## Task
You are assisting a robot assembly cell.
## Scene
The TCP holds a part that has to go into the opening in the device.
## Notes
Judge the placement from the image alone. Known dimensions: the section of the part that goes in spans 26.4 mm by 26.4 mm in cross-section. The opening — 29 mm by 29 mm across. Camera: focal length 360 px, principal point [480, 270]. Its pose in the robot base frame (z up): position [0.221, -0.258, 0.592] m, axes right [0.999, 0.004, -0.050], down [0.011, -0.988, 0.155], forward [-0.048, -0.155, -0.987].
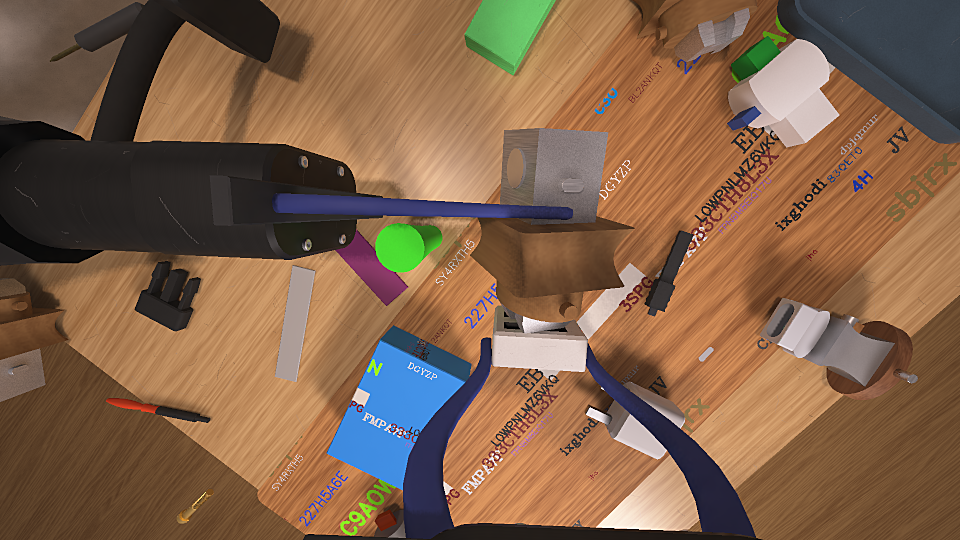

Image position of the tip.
[534, 320]
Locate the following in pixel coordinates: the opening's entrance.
[533, 320]
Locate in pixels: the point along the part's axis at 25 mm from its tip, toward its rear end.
[539, 271]
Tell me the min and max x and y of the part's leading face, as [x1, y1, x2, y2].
[508, 310, 562, 332]
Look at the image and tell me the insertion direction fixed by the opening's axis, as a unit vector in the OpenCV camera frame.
[-0.04, 0.99, 0.16]
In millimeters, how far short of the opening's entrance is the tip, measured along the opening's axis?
2.3 mm
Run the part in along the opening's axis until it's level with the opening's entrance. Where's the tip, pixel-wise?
[534, 325]
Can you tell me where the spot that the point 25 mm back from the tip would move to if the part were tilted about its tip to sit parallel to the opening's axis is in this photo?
[537, 268]
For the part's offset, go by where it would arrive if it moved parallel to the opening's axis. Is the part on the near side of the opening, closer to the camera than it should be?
Yes
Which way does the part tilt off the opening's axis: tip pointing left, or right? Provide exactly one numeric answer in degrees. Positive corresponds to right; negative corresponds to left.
-1.7
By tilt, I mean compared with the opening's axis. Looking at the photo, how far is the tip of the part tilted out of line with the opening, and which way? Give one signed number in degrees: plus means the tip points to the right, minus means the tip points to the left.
-1.7°
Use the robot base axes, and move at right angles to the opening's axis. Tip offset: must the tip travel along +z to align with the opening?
no
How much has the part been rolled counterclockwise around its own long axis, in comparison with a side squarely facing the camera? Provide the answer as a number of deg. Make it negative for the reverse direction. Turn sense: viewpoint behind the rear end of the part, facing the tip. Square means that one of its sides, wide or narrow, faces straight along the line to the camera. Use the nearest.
30.3
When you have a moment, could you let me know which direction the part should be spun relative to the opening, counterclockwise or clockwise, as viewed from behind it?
Clockwise
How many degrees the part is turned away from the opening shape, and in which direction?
23.7° counterclockwise
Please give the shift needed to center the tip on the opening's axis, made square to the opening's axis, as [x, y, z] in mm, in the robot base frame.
[0.3, 0.0, -7.2]
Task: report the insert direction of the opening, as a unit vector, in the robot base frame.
[-0.03, -1.00, -0.01]
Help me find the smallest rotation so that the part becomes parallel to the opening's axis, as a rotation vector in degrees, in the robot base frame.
[-10, 0, 1]
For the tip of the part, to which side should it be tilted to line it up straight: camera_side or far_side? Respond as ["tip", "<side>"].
["tip", "camera_side"]
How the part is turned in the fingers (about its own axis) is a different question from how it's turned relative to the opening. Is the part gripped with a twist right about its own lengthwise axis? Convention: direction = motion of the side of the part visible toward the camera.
yes
